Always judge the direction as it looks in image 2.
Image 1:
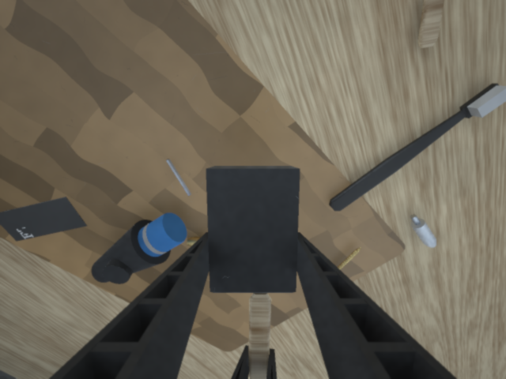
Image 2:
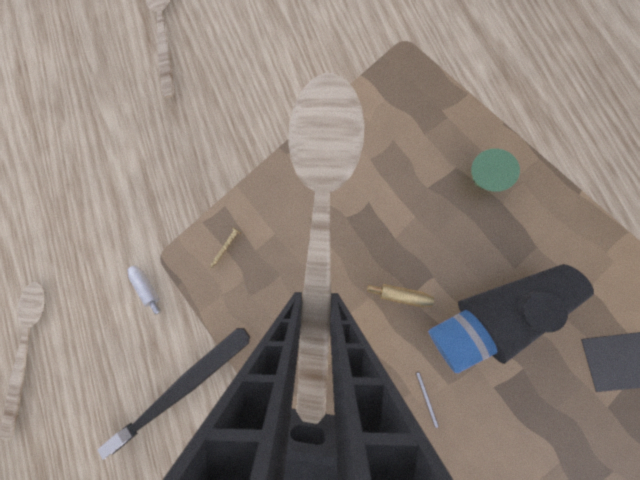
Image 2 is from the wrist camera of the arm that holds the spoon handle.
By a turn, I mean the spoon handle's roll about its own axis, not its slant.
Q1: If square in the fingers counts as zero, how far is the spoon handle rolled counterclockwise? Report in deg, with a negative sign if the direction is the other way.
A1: -9
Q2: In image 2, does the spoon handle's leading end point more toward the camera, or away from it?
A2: Away
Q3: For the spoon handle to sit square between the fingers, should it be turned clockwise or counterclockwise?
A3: Counterclockwise
